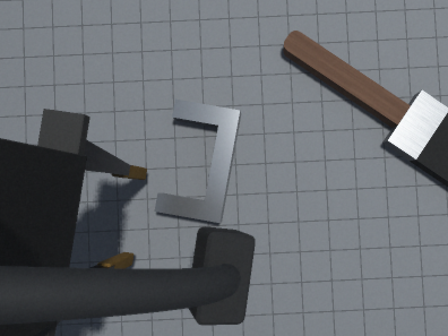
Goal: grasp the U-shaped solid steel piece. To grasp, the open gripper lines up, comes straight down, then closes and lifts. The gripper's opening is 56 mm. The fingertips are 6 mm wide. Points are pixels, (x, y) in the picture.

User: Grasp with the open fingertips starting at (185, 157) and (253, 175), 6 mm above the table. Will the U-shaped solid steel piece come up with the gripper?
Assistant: Yes.
